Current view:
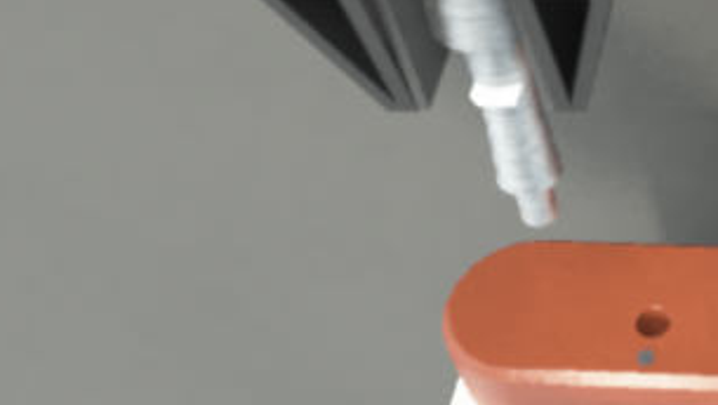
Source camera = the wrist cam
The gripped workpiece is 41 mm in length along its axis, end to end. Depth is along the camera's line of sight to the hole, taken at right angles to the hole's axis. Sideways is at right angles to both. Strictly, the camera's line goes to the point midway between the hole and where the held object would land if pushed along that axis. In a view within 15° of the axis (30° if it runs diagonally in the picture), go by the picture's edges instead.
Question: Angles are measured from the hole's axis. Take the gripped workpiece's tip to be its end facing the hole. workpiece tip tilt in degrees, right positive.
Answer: -2

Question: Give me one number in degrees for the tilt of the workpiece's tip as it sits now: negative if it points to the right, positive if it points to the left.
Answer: +2°

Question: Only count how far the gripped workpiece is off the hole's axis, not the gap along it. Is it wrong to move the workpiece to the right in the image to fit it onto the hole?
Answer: No

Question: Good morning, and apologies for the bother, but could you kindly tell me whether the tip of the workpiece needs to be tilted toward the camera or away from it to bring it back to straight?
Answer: Away

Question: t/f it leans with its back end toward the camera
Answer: false

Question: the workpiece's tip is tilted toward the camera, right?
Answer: yes
